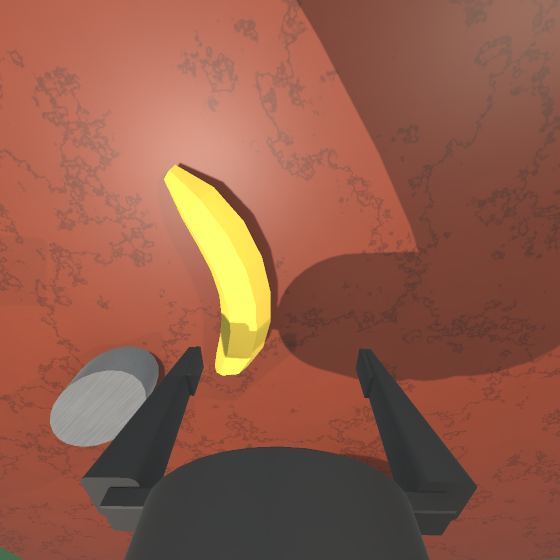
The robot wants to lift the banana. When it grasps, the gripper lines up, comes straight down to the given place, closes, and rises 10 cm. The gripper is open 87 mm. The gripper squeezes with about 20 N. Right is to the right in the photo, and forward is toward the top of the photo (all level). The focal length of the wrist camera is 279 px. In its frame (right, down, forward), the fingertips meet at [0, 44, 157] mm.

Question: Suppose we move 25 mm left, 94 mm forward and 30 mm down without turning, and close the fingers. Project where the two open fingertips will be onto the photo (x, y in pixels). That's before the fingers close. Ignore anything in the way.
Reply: [143, 170] and [317, 172]

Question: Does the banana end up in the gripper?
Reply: No
